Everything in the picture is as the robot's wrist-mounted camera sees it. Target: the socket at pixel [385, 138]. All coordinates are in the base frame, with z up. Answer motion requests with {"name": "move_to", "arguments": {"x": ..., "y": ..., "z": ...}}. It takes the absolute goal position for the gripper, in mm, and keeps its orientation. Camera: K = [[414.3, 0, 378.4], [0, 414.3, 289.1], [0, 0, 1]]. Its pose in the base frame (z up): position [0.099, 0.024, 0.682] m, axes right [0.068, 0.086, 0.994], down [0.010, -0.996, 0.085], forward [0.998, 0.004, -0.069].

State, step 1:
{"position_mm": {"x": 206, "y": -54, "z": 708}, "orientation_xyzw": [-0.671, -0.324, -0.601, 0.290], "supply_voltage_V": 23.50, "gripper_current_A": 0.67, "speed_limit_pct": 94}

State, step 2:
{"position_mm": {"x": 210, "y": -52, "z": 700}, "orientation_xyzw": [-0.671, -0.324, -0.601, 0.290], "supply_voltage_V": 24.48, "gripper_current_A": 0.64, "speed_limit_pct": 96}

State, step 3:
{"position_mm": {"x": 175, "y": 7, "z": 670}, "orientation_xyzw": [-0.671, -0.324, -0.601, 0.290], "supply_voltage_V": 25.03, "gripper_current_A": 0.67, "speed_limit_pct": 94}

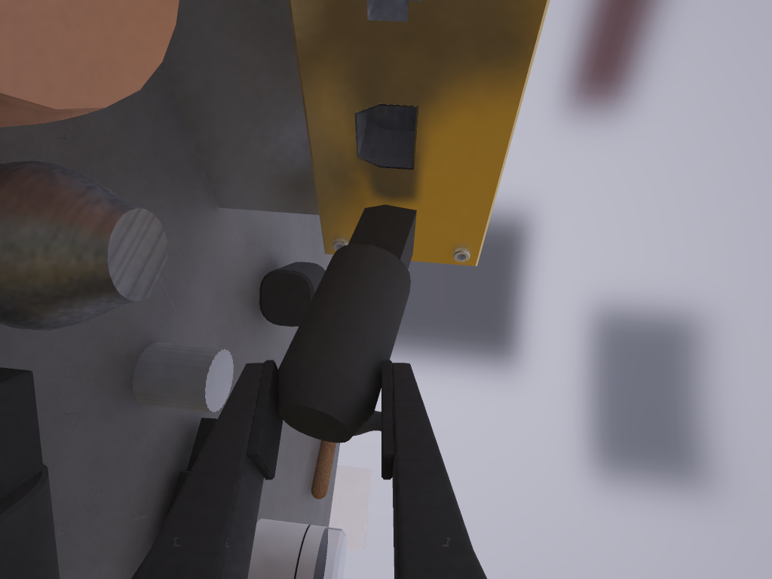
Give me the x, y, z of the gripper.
{"x": 175, "y": 7, "z": 670}
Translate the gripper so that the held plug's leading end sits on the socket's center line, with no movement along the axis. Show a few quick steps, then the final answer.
Now at {"x": 175, "y": 7, "z": 670}
Move by {"x": -15, "y": 12, "z": -2}
x: 175 - 15 = 160
y: 7 + 12 = 19
z: 670 - 2 = 668
So: {"name": "move_to", "arguments": {"x": 160, "y": 19, "z": 668}}
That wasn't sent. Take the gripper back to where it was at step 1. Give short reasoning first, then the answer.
Now at {"x": 175, "y": 7, "z": 670}
Move by {"x": 31, "y": -61, "z": 38}
x: 175 + 31 = 206
y: 7 - 61 = -54
z: 670 + 38 = 708
So: {"name": "move_to", "arguments": {"x": 206, "y": -54, "z": 708}}
